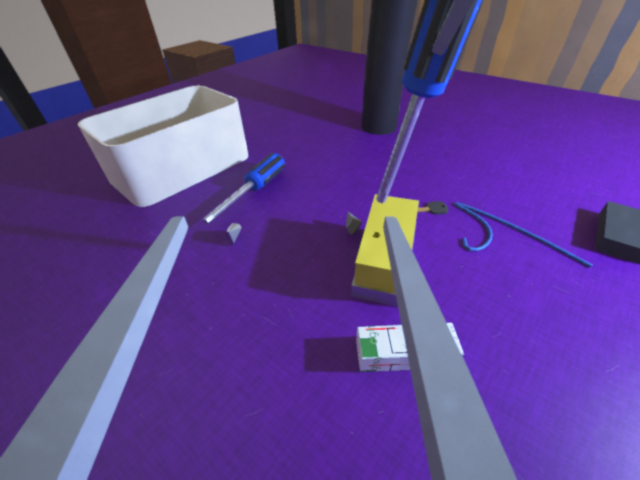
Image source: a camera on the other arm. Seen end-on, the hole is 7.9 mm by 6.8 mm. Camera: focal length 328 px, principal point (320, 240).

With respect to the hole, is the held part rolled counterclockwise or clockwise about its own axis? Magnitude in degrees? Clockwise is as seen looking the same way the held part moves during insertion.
Can't tell exactly from this view: somewhere between 16° clockwise and 20° counterclockwise. I'd look again from closer, or from another side.
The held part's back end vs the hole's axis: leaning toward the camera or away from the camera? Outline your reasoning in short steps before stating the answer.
Tip at (380, 200)
50 mm back along its center line: (402, 141)
If it were straight, that would be at (386, 142)
The difference has a component of 3.9 px away from the camera
At about 0.84 px/mm, that's 3.9 / 0.84 = 4.6 mm
Its back end leans asin(4.6 / 50) = 5° that way, so its tip points toward the camera
Answer: away
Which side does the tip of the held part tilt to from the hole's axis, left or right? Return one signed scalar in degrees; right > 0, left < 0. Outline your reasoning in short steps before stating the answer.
Tip at (380, 200)
50 mm back along its center line: (402, 141)
If it were straight, that would be at (386, 142)
The difference has a component of 15.5 px right
At about 1.56 px/mm, that's 15.5 / 1.56 = 9.9 mm
Its back end leans asin(9.9 / 50) = 11° that way, so its tip points left
Answer: -11
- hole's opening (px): (376, 234)
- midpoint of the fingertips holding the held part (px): (437, 42)
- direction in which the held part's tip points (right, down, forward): [-0.16, 0.70, 0.70]
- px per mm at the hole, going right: 1.2
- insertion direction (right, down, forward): [0.06, 0.67, 0.74]
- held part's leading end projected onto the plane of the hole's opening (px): (376, 235)
